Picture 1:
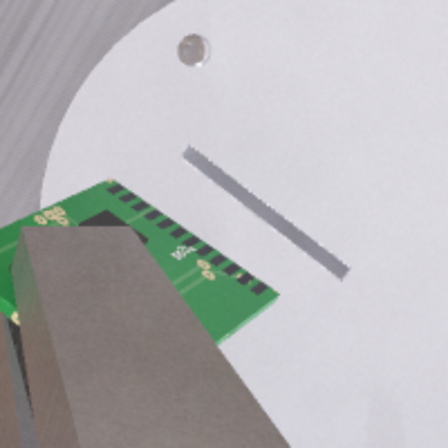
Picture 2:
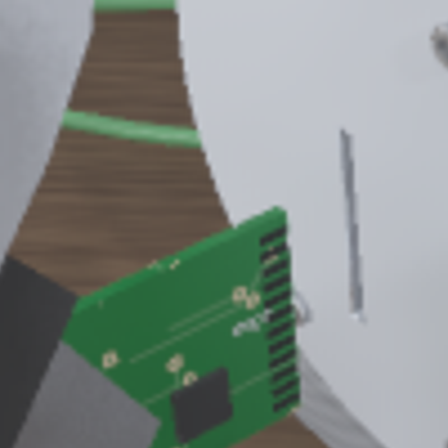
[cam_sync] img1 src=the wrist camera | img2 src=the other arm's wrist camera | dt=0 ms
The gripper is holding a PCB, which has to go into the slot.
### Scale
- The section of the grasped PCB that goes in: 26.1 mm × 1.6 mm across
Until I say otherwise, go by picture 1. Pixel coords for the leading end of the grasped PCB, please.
(190, 237)
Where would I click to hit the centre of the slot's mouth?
(261, 210)
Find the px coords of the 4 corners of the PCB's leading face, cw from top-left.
(111, 177), (281, 293), (274, 302), (107, 186)
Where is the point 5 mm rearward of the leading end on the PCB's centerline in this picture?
(172, 247)
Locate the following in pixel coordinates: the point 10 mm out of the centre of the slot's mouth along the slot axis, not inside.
(228, 220)
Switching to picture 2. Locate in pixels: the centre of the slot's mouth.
(351, 229)
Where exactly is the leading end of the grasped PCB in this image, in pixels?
(291, 309)
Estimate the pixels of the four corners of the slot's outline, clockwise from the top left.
(338, 128), (349, 136), (363, 323), (353, 314)
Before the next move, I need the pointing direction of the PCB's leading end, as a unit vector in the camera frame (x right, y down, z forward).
[0.73, -0.34, 0.60]
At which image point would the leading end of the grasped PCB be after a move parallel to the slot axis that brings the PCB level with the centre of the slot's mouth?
(376, 265)
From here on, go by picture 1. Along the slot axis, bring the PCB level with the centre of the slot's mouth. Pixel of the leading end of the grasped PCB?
(228, 224)
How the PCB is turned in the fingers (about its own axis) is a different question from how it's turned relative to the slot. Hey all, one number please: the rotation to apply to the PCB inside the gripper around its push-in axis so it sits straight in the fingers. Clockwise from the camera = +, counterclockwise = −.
-4°
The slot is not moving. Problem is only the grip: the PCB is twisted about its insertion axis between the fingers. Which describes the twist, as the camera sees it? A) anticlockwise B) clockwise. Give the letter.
B
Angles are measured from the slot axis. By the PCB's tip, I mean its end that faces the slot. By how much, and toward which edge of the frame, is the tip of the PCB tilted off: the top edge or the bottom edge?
6° toward the top edge
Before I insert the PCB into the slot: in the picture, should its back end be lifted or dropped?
Lifted
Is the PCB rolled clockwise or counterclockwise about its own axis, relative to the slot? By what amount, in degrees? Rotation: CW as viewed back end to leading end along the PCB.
Counterclockwise, 3°
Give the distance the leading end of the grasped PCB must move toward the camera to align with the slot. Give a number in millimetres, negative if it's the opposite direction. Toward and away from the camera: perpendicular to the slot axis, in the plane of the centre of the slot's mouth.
5.0
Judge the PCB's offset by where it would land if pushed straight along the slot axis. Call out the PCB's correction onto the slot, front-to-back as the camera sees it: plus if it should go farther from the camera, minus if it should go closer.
-5.0 mm
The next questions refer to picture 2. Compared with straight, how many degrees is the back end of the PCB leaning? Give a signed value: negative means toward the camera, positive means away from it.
-6°
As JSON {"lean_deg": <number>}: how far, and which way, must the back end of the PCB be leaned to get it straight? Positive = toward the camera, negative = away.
{"lean_deg": -6}
